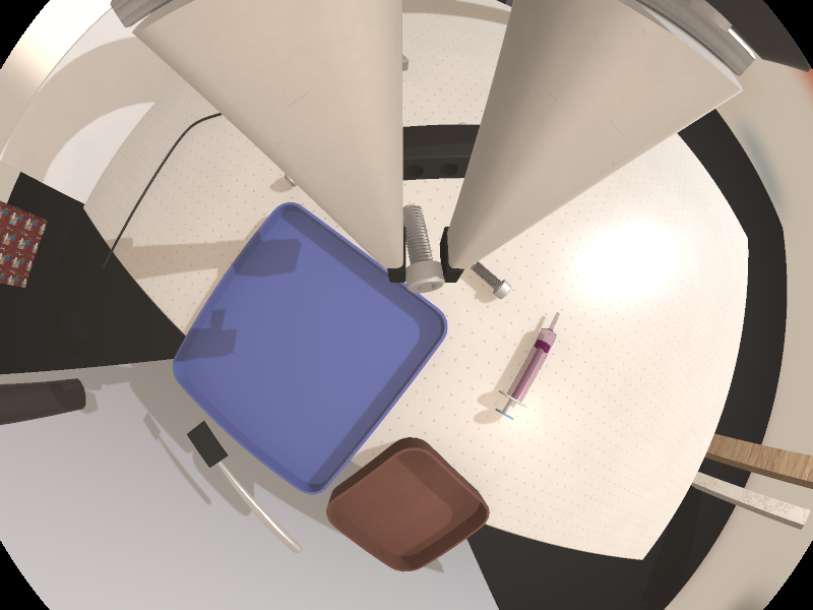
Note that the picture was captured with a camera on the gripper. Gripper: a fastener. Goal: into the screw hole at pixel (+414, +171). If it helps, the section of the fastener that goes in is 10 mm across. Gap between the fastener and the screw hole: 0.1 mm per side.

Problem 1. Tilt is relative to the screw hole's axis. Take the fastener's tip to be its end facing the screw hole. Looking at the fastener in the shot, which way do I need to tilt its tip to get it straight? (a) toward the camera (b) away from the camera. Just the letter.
a

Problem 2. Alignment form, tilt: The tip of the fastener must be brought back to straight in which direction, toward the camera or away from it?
The tip must be brought back 3° toward the camera.

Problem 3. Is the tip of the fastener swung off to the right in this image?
No.

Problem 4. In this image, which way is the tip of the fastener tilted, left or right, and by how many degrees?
Left, 9 degrees

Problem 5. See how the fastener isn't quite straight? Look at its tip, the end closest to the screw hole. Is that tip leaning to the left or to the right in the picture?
Left

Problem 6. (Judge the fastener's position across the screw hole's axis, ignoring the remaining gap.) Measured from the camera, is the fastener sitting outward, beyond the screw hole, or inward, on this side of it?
Inward

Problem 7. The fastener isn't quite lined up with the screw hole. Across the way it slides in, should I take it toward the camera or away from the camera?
away

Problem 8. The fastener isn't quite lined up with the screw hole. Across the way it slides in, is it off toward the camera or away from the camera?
toward

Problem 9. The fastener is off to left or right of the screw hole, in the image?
Left
